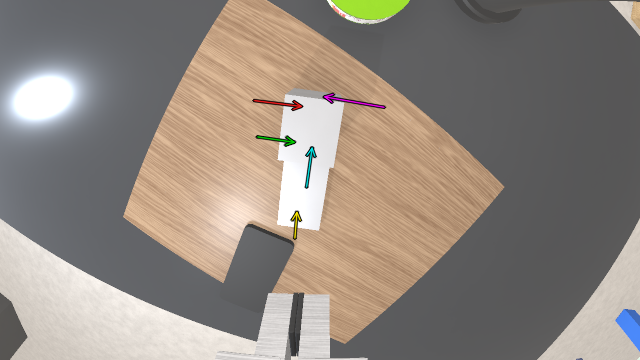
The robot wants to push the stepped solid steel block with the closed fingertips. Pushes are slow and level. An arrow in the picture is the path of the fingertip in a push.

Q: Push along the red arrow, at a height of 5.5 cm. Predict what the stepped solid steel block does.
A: It slides, and turns clockwise by about 15° (seen from above).

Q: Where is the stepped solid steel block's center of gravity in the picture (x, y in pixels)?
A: (309, 142)
